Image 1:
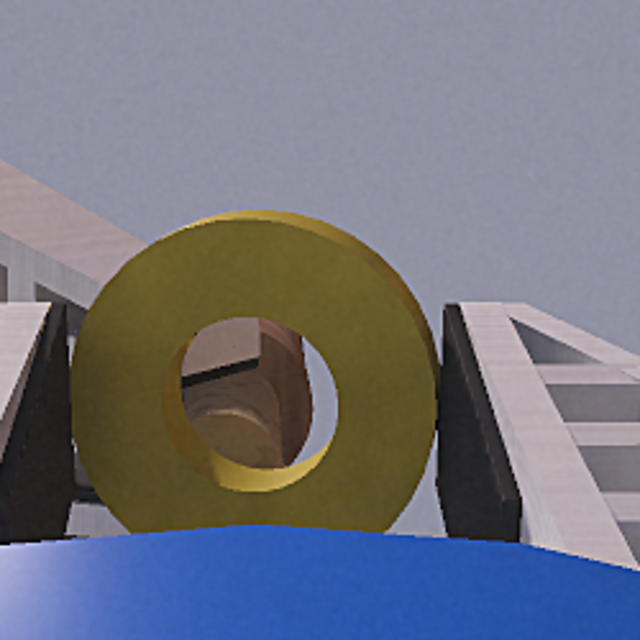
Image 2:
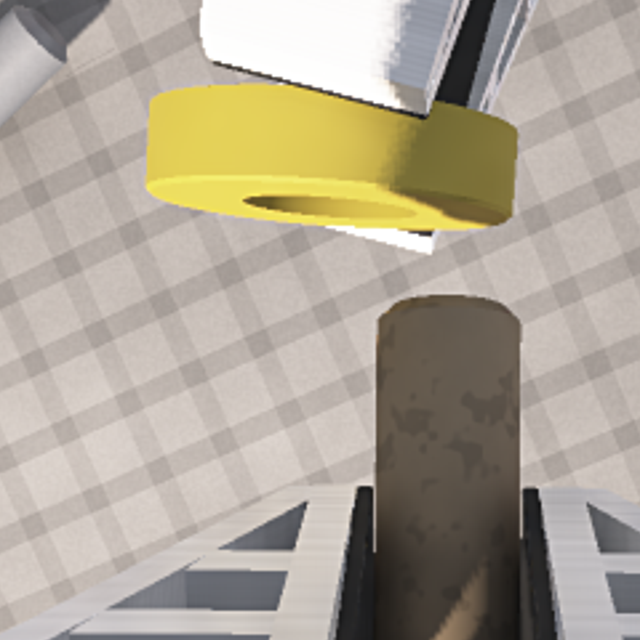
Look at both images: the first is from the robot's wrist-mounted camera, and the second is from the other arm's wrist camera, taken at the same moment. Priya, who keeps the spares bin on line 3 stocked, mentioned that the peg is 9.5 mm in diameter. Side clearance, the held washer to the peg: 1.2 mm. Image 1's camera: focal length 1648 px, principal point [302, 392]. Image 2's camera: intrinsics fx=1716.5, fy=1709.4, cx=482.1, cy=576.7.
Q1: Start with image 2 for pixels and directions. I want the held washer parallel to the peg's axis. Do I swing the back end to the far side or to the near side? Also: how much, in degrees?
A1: Far side, 10°
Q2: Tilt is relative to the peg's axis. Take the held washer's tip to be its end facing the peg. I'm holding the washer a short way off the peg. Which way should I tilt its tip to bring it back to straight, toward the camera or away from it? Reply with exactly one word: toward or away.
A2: toward
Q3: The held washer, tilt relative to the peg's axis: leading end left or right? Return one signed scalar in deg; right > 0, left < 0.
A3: -3
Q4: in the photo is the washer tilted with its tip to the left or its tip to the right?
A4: left
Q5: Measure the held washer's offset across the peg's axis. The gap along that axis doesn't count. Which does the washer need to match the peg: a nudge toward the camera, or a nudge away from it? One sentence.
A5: It needs a nudge toward the camera.
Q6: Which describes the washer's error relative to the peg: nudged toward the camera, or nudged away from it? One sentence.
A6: It's nudged away from the camera.
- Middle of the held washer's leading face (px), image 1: [263, 387]
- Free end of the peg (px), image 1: [221, 477]
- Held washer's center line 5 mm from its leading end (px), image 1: [251, 402]
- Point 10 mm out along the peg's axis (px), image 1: [218, 508]
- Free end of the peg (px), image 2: [448, 308]
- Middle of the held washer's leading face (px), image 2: [330, 207]
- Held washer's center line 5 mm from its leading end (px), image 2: [335, 133]
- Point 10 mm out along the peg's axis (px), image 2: [449, 160]
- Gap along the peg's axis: 8 mm
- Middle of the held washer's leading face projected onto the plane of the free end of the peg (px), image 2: [329, 318]
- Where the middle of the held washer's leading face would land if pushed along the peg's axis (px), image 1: [263, 370]
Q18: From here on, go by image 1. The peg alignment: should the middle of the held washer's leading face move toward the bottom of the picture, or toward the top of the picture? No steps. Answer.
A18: Down
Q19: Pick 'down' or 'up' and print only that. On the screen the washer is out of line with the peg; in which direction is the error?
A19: up
